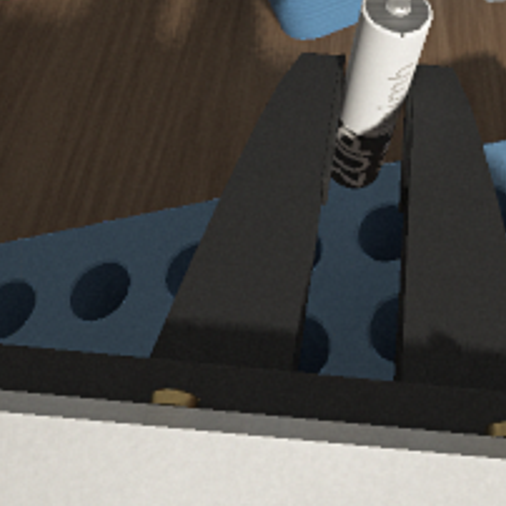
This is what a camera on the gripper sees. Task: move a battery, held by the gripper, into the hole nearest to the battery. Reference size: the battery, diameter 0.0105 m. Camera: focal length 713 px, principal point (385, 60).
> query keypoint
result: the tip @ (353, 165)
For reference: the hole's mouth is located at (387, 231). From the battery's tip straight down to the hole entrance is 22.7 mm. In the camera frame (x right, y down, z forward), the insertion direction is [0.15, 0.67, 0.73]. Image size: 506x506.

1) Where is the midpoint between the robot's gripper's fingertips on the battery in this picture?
(376, 70)
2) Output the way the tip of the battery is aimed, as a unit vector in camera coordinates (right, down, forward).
[-0.18, 0.63, 0.75]
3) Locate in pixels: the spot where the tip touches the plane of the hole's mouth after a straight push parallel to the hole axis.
(372, 225)
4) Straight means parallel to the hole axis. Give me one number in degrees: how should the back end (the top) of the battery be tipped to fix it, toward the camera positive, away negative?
-8.3°
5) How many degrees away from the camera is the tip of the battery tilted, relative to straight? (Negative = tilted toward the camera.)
8.3°
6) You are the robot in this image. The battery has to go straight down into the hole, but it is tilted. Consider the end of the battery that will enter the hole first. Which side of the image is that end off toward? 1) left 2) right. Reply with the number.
1
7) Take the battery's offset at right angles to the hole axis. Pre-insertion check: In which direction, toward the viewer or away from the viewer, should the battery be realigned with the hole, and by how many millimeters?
Toward the viewer, 3 mm
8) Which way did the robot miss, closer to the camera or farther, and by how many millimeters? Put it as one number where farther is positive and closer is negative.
+3 mm
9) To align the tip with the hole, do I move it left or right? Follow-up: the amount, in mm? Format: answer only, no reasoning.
Right, 3 mm
